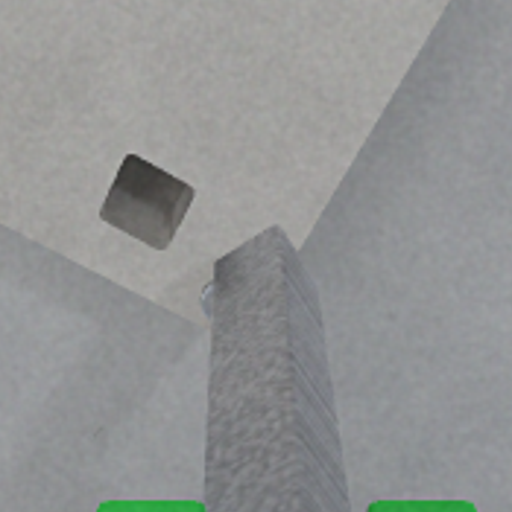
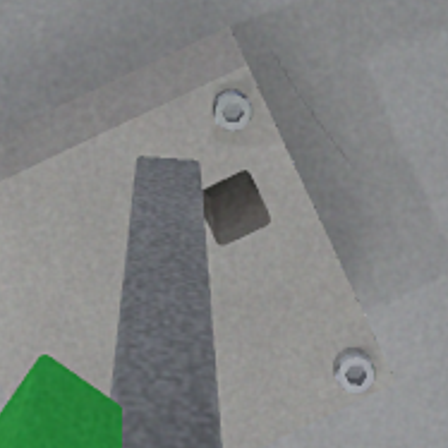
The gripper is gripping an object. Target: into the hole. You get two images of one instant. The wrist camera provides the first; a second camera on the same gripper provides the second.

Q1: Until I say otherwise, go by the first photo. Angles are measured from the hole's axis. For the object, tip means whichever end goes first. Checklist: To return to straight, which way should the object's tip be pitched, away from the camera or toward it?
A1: The tip should be pitched 2° toward the camera.

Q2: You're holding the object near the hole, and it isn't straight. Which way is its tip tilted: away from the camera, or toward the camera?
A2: away

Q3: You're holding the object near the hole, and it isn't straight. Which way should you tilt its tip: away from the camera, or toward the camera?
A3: toward

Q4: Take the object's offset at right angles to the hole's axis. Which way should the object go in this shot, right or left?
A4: It should go left.

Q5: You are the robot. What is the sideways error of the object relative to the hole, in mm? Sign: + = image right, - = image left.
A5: +16.2 mm

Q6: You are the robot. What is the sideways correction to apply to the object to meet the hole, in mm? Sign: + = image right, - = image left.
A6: -16.2 mm

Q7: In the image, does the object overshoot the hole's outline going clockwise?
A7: Yes.

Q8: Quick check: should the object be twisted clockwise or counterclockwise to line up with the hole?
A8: counterclockwise

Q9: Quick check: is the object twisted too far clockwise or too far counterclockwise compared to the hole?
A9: clockwise

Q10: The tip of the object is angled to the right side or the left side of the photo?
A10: It is angled to the left side.

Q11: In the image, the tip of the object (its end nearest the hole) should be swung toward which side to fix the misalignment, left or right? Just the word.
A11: right

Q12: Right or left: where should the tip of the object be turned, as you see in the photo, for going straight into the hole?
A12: right
